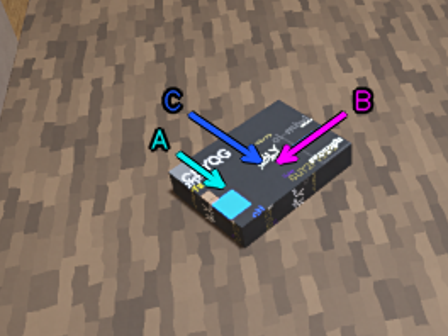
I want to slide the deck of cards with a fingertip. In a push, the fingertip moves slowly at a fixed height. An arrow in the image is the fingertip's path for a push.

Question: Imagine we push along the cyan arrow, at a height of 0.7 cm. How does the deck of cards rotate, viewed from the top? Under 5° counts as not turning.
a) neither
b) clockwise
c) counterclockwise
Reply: c
